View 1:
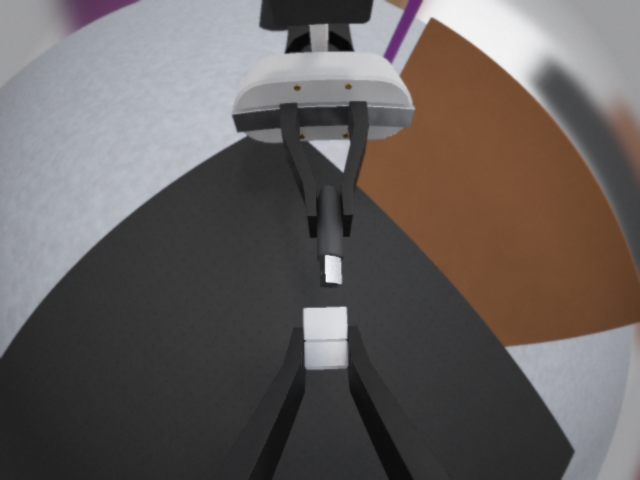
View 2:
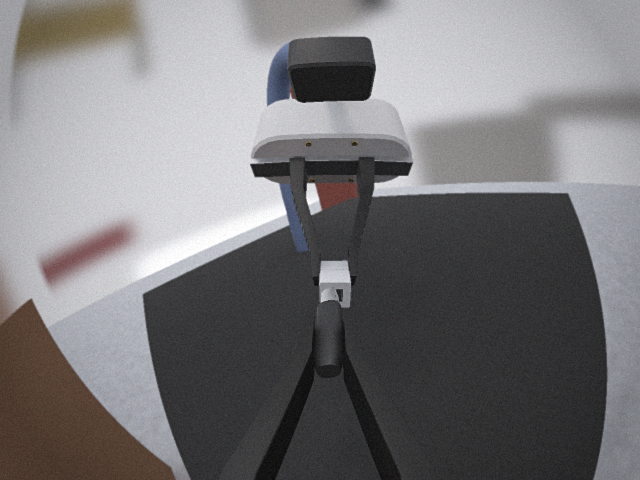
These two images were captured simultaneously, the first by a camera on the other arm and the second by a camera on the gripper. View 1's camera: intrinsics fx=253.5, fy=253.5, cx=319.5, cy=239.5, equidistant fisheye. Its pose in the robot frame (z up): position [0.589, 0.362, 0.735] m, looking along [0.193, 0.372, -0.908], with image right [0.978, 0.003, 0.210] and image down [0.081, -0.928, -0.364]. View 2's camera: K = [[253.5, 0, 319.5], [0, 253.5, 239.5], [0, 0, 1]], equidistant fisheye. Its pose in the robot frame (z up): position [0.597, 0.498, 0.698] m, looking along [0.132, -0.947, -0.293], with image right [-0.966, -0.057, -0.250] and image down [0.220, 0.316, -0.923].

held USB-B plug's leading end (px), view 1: (331, 285)
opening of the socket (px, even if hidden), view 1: (325, 312)
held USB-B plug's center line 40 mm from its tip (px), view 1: (329, 206)
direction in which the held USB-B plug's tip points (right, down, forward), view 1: [0.01, 0.89, -0.45]
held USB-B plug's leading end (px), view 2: (330, 294)
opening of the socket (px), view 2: (335, 295)
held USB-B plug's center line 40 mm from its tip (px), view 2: (328, 352)
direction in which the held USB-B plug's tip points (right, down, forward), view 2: [0.04, -0.40, 0.92]
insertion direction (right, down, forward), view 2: [0.03, -0.43, 0.90]
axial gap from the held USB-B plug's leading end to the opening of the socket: 9.8 mm
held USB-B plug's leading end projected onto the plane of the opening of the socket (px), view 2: (329, 283)
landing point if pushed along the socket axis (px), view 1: (332, 307)

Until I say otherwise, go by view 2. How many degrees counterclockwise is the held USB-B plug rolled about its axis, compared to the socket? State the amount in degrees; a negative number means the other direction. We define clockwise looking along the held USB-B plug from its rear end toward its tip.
18

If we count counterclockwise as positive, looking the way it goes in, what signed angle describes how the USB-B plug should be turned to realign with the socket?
-18°

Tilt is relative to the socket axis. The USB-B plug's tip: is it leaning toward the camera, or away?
away

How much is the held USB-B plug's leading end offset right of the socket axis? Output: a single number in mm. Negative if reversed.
-2.7

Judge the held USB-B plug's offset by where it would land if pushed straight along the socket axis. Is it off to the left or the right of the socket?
left

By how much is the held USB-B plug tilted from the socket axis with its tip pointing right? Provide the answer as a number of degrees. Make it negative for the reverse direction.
1

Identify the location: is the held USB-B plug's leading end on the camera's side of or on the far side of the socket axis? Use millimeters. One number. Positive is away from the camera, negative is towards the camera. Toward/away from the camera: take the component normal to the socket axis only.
-8.7

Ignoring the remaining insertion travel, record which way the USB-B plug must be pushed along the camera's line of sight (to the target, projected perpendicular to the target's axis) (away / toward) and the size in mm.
Away, 8.7 mm

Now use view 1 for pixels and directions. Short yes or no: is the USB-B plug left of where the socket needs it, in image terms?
No
